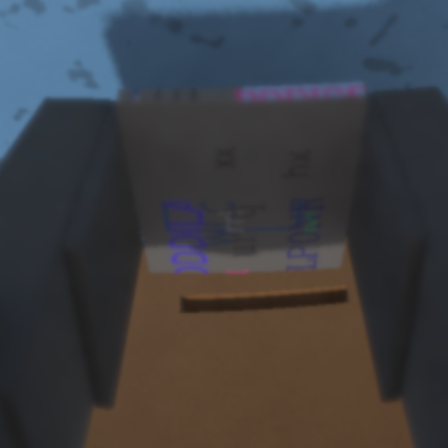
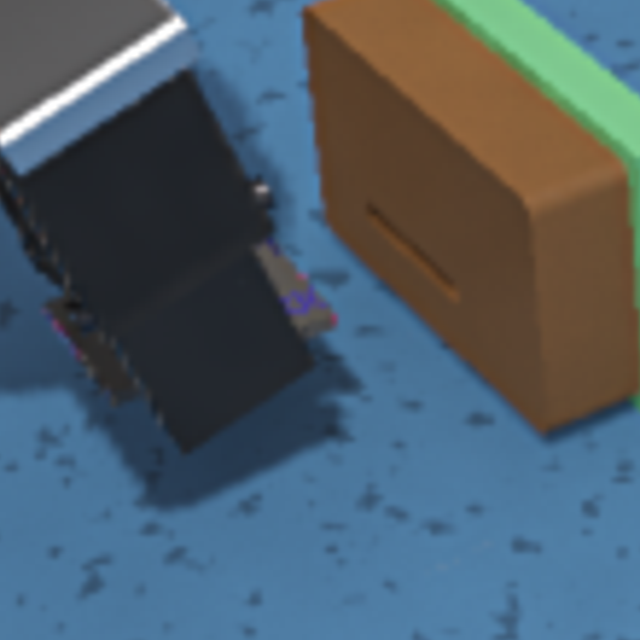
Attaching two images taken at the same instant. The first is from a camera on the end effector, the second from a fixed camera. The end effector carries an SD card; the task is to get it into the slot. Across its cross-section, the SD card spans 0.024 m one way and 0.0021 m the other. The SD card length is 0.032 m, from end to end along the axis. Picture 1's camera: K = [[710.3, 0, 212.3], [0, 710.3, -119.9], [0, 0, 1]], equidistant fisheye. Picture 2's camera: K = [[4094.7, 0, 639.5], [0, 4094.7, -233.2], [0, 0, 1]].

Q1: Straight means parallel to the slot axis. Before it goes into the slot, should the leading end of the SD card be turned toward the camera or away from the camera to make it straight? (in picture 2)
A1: away
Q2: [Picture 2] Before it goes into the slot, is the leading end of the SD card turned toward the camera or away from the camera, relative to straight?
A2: toward
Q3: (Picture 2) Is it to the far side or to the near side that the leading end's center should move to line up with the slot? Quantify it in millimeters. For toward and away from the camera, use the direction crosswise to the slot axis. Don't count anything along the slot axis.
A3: far side, 3.6 mm
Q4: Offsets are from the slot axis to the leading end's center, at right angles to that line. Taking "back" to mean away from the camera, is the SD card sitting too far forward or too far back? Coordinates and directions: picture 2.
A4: too far forward
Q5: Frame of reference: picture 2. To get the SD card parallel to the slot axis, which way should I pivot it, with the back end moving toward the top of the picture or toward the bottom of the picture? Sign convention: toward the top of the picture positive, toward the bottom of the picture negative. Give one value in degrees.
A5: -2
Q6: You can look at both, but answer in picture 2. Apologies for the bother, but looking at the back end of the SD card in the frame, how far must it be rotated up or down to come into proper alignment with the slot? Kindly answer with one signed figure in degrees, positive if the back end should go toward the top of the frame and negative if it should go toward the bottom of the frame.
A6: -2°
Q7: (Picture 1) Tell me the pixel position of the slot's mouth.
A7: x=263, y=300
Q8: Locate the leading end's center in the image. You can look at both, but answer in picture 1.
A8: x=245, y=266
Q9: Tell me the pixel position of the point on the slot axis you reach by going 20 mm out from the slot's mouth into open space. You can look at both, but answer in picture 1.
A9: x=255, y=229
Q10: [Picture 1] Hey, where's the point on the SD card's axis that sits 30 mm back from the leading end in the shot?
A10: x=241, y=107
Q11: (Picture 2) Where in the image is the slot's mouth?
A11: x=411, y=250
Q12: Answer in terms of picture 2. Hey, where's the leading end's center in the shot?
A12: x=300, y=276
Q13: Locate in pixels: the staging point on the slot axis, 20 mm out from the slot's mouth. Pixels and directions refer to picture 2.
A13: x=280, y=302
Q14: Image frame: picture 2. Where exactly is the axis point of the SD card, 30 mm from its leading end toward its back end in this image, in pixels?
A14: x=91, y=349
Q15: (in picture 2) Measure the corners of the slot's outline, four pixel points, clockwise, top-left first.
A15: x=365, y=199, x=455, y=284, x=457, y=303, x=367, y=218
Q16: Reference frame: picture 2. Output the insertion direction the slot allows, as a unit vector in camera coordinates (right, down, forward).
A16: [0.85, -0.29, 0.45]
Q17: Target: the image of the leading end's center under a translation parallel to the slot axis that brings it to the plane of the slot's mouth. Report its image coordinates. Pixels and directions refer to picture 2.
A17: x=414, y=231
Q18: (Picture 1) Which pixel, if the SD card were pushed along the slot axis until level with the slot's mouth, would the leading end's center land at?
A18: x=253, y=324
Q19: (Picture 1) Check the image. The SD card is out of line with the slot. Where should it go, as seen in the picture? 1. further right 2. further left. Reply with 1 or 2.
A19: 1
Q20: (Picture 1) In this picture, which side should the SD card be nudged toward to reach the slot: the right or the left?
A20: It should be nudged toward the right.
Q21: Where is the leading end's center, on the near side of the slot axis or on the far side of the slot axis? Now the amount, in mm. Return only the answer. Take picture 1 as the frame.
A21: near side, 3.8 mm
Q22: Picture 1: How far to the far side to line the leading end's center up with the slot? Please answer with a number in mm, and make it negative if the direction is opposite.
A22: 3.8
